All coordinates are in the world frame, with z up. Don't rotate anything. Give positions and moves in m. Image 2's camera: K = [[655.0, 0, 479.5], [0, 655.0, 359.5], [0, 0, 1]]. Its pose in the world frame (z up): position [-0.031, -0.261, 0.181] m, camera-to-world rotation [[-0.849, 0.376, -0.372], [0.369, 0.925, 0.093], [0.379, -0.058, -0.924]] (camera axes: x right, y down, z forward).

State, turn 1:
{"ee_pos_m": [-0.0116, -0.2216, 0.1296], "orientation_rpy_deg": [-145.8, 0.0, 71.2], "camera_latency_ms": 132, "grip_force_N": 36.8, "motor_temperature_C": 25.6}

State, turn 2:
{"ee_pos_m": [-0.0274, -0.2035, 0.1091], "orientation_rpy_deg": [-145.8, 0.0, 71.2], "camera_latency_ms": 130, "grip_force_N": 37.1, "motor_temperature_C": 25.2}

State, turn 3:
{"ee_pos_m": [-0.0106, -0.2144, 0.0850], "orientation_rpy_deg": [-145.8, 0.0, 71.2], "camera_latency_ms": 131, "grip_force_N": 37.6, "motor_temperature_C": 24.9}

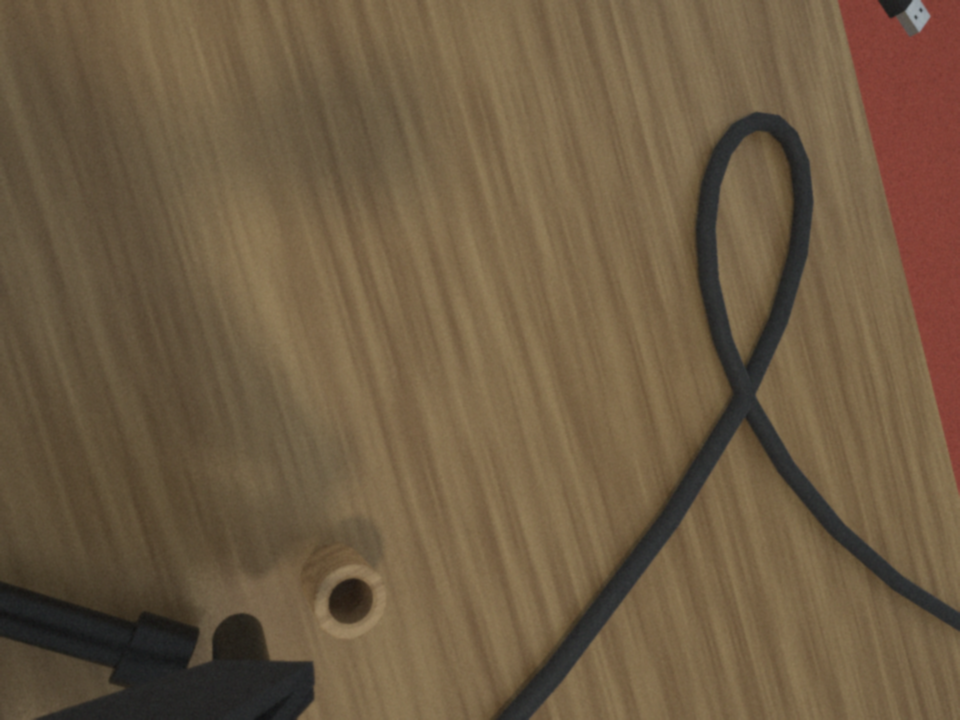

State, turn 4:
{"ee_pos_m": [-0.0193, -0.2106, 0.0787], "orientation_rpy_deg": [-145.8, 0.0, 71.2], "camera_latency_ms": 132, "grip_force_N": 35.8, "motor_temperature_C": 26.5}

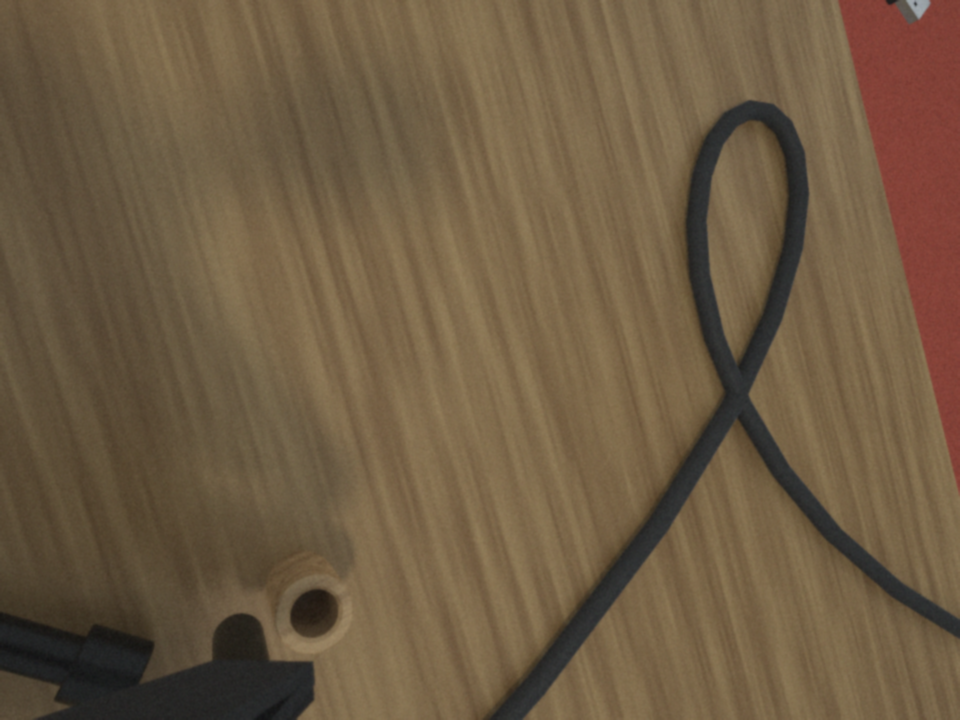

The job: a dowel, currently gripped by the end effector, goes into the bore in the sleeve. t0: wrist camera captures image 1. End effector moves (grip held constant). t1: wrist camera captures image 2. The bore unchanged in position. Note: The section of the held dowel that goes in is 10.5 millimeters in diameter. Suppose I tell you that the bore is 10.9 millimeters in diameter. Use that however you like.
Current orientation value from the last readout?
[-145.8, 0.0, 71.2]
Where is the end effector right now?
[-0.0193, -0.2106, 0.0787]
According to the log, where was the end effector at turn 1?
[-0.0116, -0.2216, 0.1296]
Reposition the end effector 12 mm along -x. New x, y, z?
[-0.0313, -0.2106, 0.0787]
